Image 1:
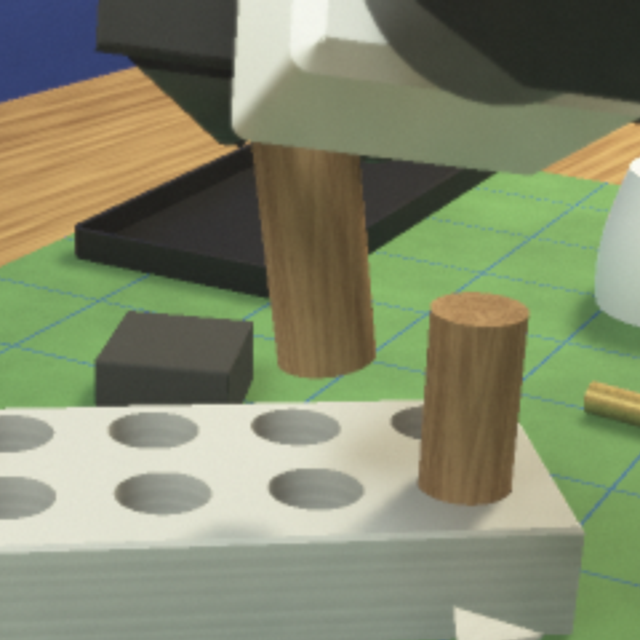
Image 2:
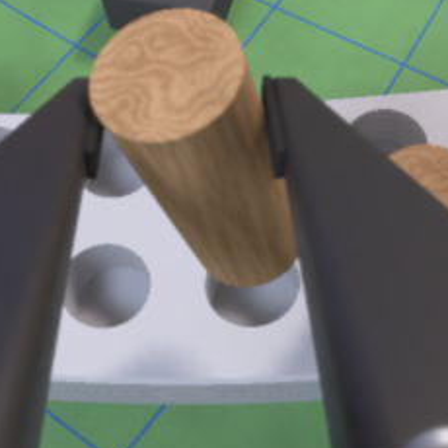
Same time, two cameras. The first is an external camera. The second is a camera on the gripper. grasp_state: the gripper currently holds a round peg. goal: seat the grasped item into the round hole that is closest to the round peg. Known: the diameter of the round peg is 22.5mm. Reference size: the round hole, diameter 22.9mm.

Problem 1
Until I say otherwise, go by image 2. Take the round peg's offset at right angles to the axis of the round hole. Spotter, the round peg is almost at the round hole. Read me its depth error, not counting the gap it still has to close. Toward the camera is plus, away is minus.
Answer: +2 mm
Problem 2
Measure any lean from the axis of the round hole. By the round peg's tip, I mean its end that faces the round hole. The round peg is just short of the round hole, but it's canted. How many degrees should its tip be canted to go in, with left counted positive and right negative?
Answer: +8°
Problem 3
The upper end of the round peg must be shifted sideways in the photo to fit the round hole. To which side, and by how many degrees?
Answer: Right, 8°
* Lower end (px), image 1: [326, 357]
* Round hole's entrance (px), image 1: [315, 488]
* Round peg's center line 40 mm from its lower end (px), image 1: [309, 183]
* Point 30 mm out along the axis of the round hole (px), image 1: [320, 368]
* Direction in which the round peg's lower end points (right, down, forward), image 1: [0.09, 0.84, 0.53]
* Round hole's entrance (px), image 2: [252, 282]
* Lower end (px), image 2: [249, 236]
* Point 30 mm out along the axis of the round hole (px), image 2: [244, 235]
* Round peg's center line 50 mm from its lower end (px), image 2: [185, 111]
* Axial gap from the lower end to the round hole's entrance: 0.033 m
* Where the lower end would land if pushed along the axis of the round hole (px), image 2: [257, 288]
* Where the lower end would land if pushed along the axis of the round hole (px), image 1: [321, 491]
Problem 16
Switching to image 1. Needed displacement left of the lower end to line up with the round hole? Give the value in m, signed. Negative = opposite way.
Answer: +0.001
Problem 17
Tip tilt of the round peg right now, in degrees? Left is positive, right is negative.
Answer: -8°
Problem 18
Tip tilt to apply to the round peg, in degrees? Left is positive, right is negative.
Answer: +8°
